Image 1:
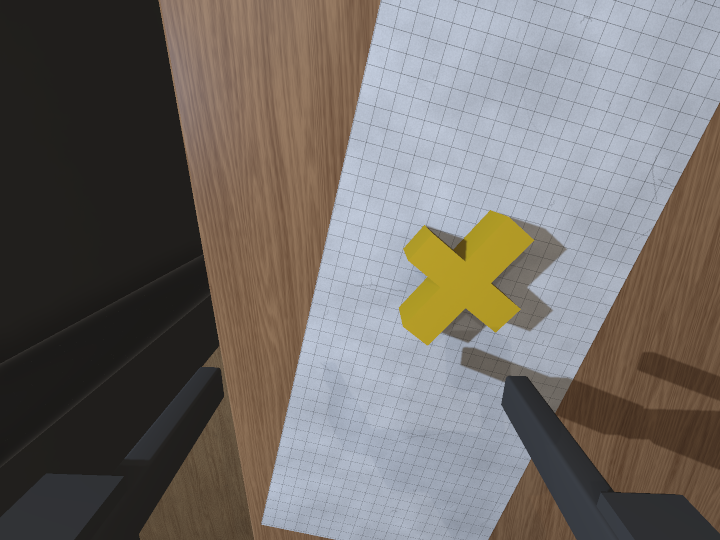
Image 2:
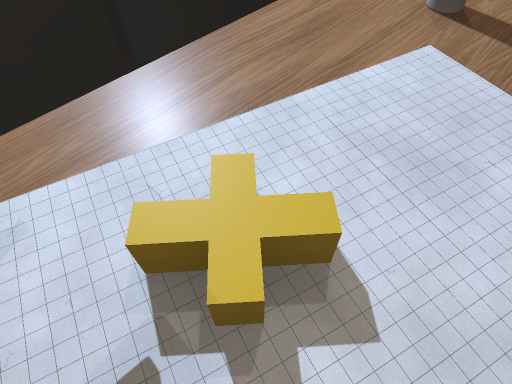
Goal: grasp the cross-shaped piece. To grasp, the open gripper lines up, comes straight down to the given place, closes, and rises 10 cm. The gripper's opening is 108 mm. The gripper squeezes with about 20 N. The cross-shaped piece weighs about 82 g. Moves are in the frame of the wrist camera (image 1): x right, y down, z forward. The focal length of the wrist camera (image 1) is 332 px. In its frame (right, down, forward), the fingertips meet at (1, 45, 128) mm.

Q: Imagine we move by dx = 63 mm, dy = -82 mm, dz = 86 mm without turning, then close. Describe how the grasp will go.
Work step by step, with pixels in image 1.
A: Open fingertips: (374, 209) and (543, 213)
Their height above the table: 4 mm
Way in: clear.
The fingers overlap it by 26 mm from their tips.
They meet a corner or a slope.
That's too steep for friction to hold.
Answer: It slips out as the fingers close.
